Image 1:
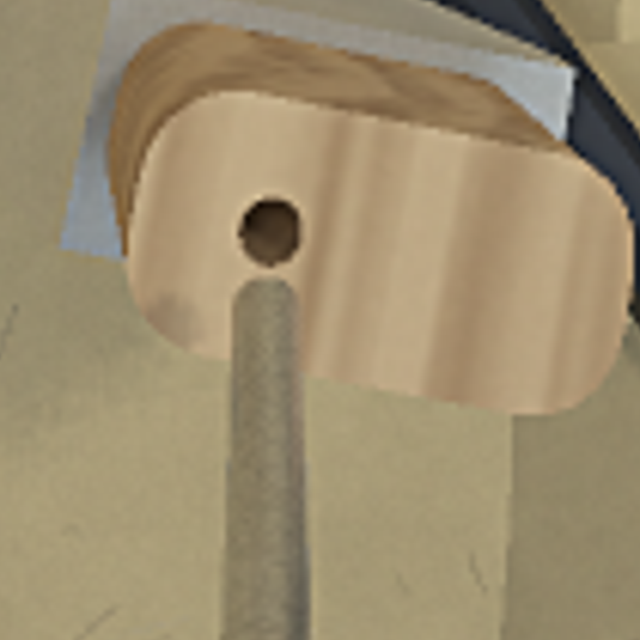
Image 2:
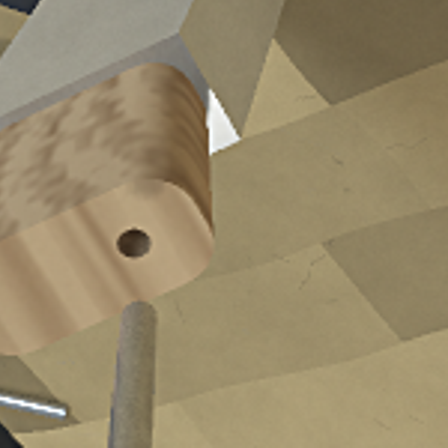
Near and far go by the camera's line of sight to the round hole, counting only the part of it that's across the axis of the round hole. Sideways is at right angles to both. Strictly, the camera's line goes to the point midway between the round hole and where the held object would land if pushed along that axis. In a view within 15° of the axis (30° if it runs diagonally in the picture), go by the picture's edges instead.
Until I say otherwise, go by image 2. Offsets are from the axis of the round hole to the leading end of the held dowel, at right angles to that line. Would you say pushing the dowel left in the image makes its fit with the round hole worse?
No
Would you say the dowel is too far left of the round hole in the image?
No
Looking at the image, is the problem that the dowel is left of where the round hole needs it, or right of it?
It's right of it.
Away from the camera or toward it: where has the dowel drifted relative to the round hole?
Toward it
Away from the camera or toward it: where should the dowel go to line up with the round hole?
Away from it
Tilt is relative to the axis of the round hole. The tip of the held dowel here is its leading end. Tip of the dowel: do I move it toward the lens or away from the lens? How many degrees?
Toward the lens, 12.9°
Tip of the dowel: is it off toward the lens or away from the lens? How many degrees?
Away from the lens, 12.9°
